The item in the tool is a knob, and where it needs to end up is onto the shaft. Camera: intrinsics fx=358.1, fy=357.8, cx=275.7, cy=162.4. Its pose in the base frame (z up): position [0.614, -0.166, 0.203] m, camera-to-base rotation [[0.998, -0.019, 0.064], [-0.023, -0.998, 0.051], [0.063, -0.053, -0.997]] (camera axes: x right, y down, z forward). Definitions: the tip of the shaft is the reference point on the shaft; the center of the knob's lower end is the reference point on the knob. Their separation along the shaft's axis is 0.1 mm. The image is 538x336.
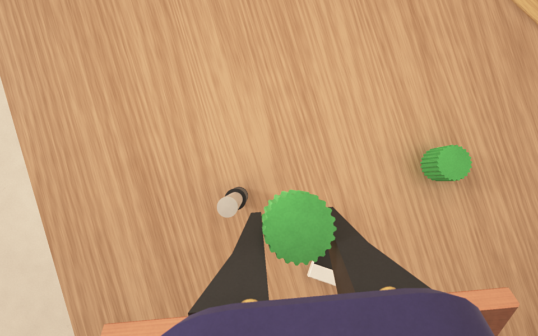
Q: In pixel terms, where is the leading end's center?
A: [292, 220]
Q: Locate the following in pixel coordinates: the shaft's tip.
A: [227, 207]
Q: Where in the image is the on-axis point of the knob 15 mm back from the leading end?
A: [296, 224]
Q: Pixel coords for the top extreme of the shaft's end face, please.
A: [227, 196]
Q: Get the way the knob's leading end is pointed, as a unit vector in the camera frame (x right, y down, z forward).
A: [-0.06, 0.05, 1.00]
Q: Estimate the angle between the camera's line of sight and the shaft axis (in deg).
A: 6
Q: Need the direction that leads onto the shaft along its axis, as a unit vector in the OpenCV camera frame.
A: [-0.06, 0.05, 1.00]
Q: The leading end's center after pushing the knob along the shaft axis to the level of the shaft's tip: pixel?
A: [291, 220]
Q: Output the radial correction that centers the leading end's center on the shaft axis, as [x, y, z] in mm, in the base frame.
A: [-25.4, 5.9, 0.0]
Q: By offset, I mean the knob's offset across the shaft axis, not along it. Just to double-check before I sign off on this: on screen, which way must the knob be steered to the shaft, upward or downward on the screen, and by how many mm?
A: Upward, 5 mm
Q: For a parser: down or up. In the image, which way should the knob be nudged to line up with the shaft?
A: up
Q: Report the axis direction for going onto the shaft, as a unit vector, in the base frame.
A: [0.00, 0.00, -1.00]
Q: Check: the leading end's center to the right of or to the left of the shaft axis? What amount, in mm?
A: 25 mm right
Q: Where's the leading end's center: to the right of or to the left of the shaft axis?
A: right
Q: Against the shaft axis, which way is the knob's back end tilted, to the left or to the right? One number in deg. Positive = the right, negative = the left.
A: 0
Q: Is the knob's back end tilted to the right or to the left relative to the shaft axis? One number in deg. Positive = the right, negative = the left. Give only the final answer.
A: 0
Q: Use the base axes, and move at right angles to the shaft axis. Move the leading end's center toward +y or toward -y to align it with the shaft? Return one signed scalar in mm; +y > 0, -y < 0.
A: 6
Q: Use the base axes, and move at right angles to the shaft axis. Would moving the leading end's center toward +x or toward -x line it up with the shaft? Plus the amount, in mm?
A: 25 mm -x
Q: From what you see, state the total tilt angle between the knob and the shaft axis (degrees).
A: 0
